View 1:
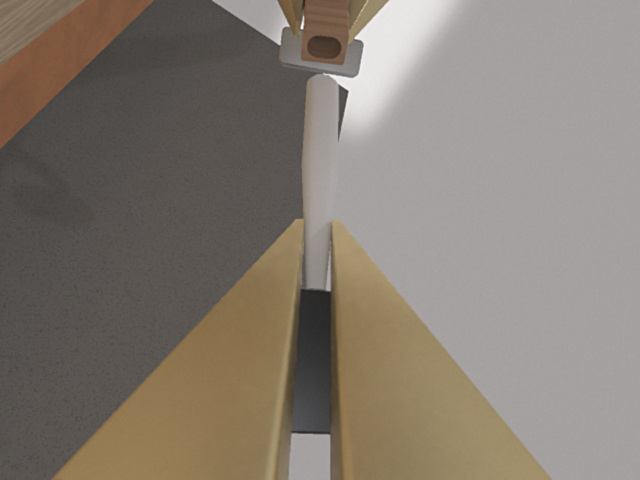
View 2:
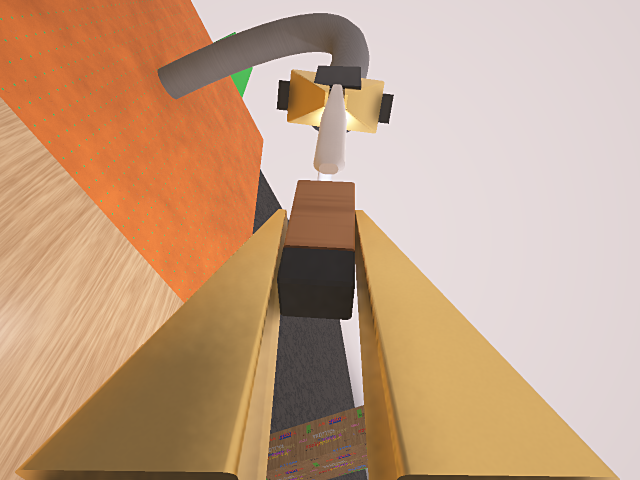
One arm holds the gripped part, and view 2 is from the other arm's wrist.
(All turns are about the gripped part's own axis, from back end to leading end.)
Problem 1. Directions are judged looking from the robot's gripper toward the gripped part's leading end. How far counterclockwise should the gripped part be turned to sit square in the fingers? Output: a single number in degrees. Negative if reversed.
5
